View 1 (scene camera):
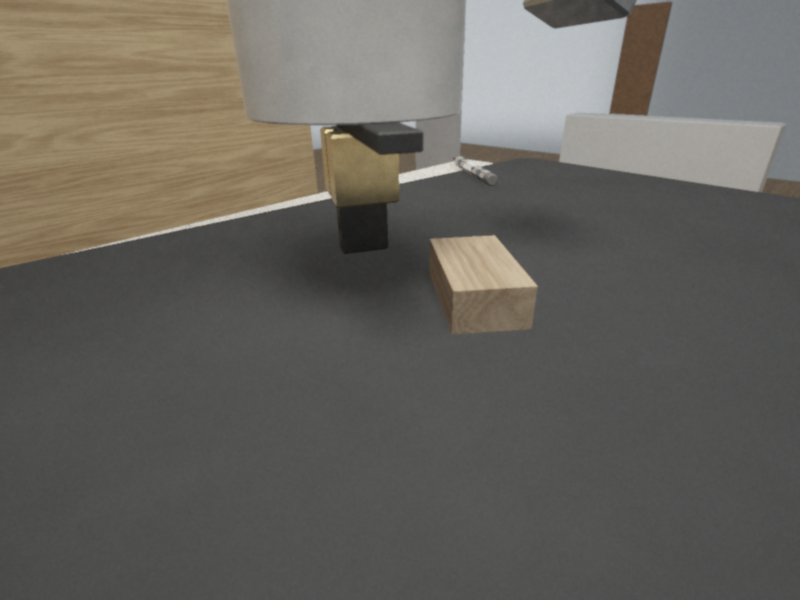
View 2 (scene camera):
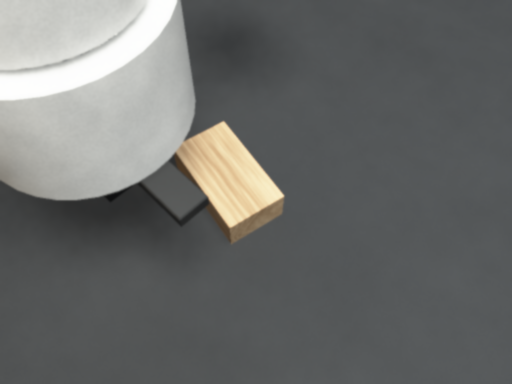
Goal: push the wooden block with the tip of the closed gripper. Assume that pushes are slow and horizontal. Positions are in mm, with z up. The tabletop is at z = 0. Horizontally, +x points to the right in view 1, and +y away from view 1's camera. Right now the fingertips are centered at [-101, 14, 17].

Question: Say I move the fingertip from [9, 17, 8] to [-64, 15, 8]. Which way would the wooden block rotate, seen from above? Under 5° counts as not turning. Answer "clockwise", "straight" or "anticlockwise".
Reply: anticlockwise
